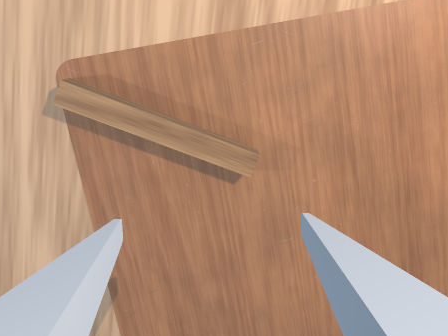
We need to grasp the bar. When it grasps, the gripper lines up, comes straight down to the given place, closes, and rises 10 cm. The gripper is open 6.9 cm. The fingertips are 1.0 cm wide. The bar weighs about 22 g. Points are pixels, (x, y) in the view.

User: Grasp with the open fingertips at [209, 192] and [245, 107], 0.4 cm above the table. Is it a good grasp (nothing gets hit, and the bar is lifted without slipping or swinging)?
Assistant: Yes.
